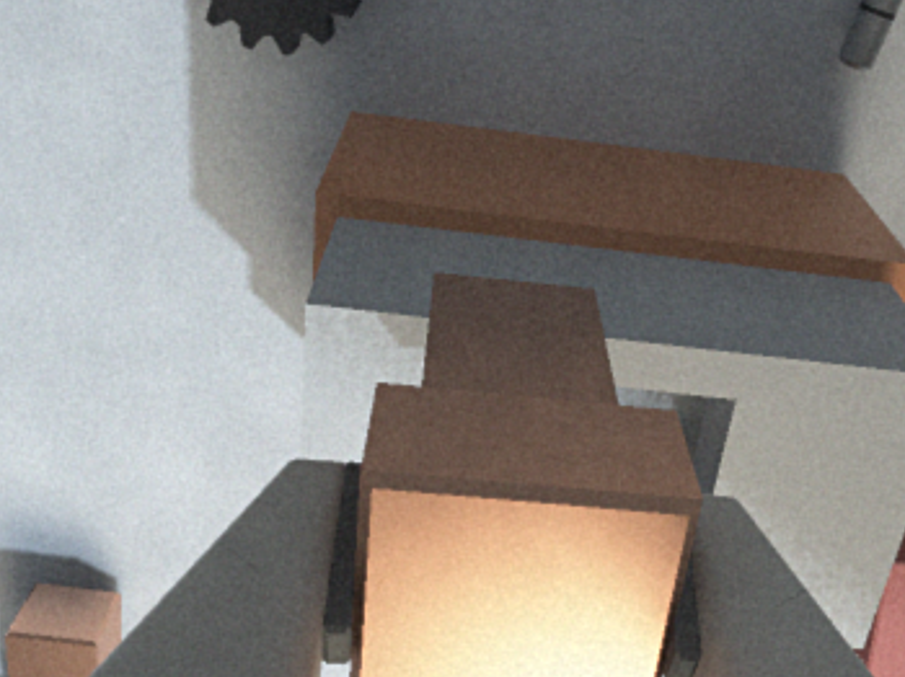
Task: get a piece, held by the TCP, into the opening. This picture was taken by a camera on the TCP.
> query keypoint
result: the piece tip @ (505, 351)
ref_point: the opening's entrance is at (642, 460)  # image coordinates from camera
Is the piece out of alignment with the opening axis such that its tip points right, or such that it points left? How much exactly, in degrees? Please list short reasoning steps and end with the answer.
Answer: Tip at (505, 351)
50 mm back along its center line: (513, 596)
If it were straight, that would be at (505, 603)
The difference has a component of 9.4 px right
At about 11.83 px/mm, that's 9.4 / 11.83 = 0.8 mm
Its rear end leans asin(0.8 / 50) = 1° that way, so its tip points left
So: Left, 1 degree

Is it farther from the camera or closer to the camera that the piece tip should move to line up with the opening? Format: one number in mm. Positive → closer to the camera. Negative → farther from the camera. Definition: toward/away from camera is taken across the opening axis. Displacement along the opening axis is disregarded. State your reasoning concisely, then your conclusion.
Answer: Tip at (505, 351), opening at (642, 460)
Gap along the axis ≈ 8.9 mm
Pushed straight in, it lands at (506, 321)
Its miss has a component of 153.2 px closer to the camera
Scale that way ≈ 6.78 px/mm
Offset = 153.2 / 6.78 = 22.6 mm
So: -22.6

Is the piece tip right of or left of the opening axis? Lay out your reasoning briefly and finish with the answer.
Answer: Tip at (505, 351), opening at (642, 460)
Gap along the axis ≈ 8.9 mm
Pushed straight in, it lands at (506, 321)
Its miss has a component of 120.8 px left
Scale that way ≈ 7.61 px/mm
Offset = 120.8 / 7.61 = 15.9 mm
So: Left

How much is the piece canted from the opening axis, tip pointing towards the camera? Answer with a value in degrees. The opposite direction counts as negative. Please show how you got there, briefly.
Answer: If it were straight, the piece would be seen about 25° from end-on
It's seen about 24° from end-on
Its rear end leans 25 - 24 = 1° closer to the camera, so its tip points farther from the camera
So: -1

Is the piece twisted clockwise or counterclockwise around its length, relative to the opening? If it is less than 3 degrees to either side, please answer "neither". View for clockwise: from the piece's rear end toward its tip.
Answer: neither

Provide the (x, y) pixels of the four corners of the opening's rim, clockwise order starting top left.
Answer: (577, 382), (736, 399), (703, 532), (554, 517)

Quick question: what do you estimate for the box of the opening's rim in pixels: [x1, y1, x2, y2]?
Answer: [554, 382, 736, 532]

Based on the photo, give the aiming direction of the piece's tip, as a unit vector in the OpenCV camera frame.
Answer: [-0.03, -0.52, 0.85]

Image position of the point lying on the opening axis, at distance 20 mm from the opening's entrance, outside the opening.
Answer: (658, 543)
